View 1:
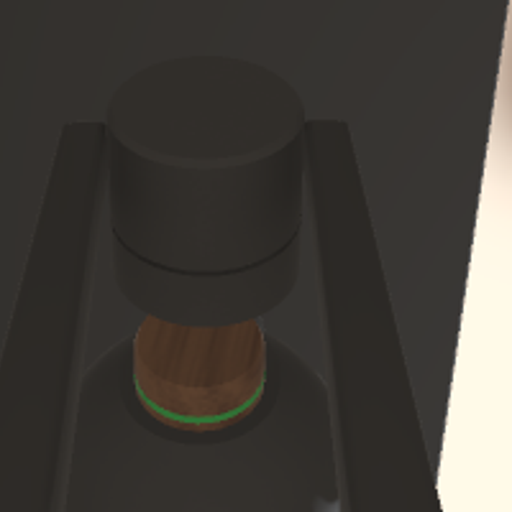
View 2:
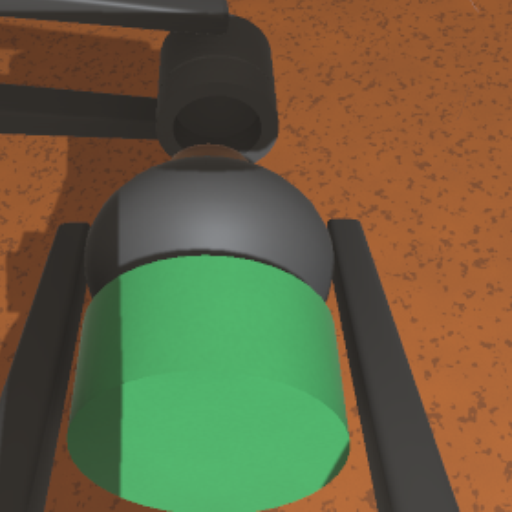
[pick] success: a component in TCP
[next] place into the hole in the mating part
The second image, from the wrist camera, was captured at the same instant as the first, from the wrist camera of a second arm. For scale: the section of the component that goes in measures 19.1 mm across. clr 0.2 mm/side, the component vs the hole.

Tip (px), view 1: (199, 339)
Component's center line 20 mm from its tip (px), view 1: (200, 445)
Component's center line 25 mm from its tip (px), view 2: (208, 277)
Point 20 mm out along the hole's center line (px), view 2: (218, 199)
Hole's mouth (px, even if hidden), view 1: (206, 258)
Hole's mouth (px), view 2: (217, 129)
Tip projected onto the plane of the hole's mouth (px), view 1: (198, 266)
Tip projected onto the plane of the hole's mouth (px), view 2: (208, 131)
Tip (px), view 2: (209, 175)
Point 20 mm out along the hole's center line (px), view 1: (206, 368)
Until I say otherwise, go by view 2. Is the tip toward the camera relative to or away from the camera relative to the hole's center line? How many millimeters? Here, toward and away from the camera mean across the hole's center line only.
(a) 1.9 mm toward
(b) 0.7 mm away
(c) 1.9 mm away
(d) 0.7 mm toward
b
